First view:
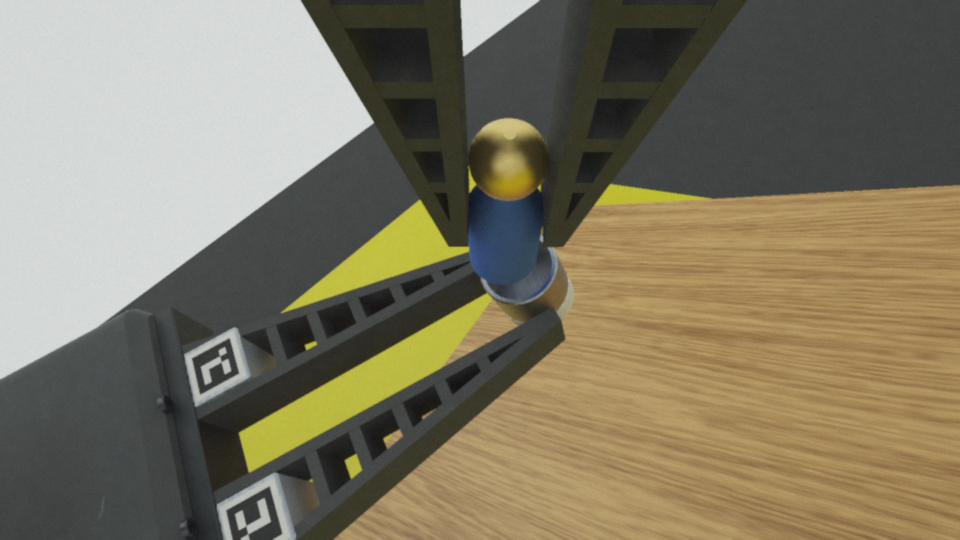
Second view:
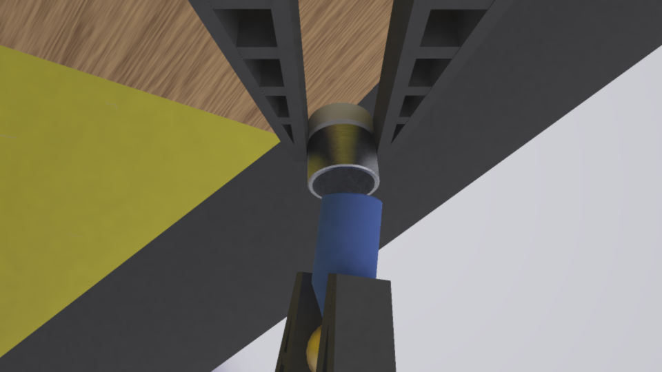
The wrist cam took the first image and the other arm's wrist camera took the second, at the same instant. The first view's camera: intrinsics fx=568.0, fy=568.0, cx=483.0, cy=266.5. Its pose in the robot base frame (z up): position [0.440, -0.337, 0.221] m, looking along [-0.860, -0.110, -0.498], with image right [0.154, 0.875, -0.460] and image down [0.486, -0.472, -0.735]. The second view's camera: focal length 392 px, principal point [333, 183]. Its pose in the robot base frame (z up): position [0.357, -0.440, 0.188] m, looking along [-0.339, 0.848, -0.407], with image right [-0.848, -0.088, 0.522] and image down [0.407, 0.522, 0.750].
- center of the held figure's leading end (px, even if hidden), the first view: [502, 254]
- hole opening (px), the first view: [517, 266]
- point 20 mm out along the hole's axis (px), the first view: [493, 230]
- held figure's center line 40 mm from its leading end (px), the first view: [508, 158]
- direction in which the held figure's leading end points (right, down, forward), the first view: [0.00, 0.43, 0.90]
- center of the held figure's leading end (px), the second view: [351, 199]
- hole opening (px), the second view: [343, 185]
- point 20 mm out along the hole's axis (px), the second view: [347, 251]
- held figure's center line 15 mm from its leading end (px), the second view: [346, 253]
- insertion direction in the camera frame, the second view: [-0.03, -0.85, 0.52]
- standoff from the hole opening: 5 mm
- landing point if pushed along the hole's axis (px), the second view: [350, 182]
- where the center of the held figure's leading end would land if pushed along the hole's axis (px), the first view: [509, 263]

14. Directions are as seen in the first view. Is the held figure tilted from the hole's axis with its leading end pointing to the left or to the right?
left

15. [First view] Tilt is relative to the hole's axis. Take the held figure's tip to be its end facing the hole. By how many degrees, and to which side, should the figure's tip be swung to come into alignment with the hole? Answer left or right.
18.6 degrees, right

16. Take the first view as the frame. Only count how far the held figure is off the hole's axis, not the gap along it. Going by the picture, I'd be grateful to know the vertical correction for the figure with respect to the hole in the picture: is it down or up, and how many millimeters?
Down, 1 mm

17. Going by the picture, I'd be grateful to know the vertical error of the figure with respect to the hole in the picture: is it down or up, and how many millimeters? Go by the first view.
Up, 1 mm

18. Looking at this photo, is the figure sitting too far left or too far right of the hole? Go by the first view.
It's sitting too far left.

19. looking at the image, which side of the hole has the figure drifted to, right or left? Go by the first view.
left

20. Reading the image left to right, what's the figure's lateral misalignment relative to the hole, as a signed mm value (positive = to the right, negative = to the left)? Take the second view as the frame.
+2 mm

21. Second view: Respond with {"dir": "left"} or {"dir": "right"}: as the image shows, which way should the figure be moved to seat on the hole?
{"dir": "left"}
